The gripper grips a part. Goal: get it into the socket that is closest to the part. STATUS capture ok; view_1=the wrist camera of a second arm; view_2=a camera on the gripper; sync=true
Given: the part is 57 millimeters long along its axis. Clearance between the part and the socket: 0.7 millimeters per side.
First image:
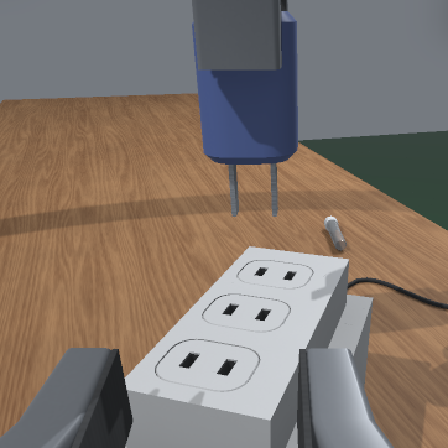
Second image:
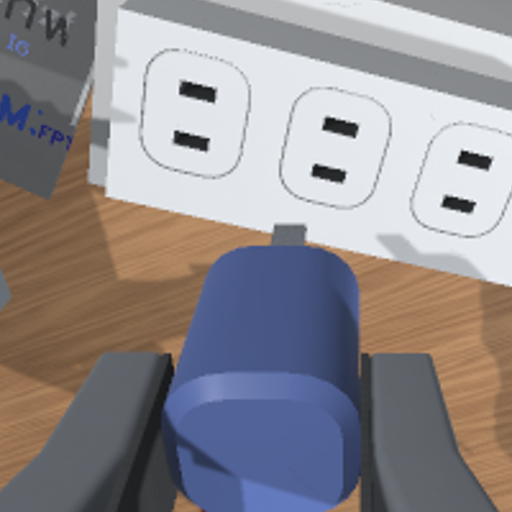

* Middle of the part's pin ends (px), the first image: (255,213)
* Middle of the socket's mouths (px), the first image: (246,311)
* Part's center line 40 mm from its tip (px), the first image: (248,79)
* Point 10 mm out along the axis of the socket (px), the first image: (246,287)
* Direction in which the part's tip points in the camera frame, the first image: [0.02, 0.89, 0.46]
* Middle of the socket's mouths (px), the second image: (334,151)
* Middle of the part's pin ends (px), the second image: (292,254)
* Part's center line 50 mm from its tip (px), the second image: (266,428)
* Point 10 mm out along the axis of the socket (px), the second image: (333,168)
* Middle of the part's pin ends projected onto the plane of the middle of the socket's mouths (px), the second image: (305,168)
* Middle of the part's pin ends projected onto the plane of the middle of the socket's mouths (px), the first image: (257,322)

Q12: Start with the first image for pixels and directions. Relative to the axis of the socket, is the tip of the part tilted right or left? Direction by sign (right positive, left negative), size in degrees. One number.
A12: 2

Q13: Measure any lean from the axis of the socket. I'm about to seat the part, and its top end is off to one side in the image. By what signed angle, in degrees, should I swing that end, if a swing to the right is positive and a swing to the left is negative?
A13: 2°

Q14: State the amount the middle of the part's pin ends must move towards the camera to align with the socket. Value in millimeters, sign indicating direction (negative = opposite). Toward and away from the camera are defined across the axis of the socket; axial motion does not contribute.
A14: -7.8

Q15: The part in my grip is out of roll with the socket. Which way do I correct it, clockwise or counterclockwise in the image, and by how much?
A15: Clockwise, by 14°.

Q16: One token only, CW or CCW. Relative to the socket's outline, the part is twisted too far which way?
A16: CCW
